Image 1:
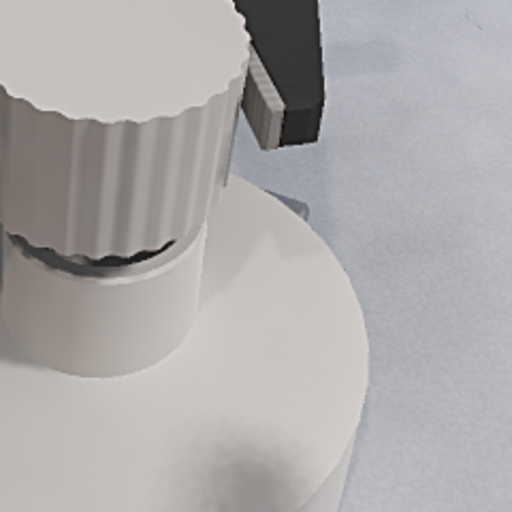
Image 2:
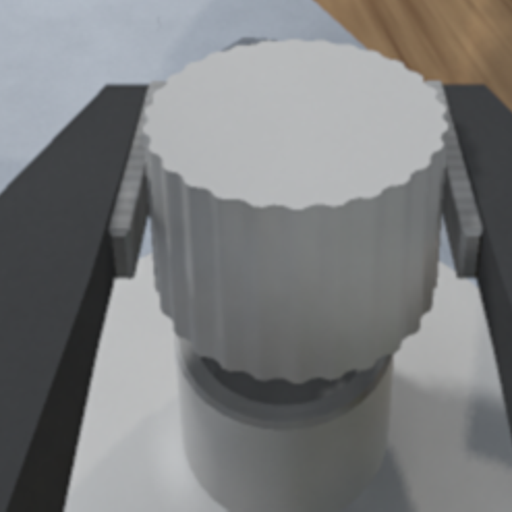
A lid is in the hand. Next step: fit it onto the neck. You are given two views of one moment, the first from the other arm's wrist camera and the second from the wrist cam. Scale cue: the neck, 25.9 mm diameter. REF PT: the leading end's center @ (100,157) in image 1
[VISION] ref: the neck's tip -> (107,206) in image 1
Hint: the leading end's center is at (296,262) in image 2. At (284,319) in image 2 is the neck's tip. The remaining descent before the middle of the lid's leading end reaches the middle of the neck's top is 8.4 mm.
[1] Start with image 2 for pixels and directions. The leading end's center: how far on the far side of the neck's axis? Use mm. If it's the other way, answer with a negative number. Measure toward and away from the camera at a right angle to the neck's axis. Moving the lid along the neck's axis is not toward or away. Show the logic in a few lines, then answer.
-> Image 2: leading end at (296,262), neck at (284,319)
Image 1: leading end at (100,157), neck at (107,206)
Let g be the gap along the axis, d the offset away from image 2's camera, and s the offset to the right in image 2
s ≈ 1.3 mm
In image 2 it looks 5.9 mm out along the axis: 0.65 g + 0.76 d - 0.01 s = 5.9
In image 1 it looks 5.7 mm out along the axis: 0.75 g - 0.65 d - 0.16 s = 5.7
Solving: g = 8.4 mm, d = 0.6 mm
Answer: 0.6

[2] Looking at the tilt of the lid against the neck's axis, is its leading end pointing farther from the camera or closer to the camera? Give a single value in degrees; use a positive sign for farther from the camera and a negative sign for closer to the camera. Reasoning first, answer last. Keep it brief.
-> If it were straight, the lid would be seen about 44° from end-on
It's seen about 48° from end-on
Its upper end leans 48 - 44 = 4° farther from the camera, so its leading end points closer to the camera
Answer: -4
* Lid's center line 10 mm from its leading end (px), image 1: (105,95)
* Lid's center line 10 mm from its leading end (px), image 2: (295,188)
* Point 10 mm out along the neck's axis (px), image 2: (284,255)
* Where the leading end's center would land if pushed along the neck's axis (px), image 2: (296,315)
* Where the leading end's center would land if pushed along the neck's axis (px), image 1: (97,210)

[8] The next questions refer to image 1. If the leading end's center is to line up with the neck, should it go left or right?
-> Right

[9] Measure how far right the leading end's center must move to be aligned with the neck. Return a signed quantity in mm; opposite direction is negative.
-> 1.2
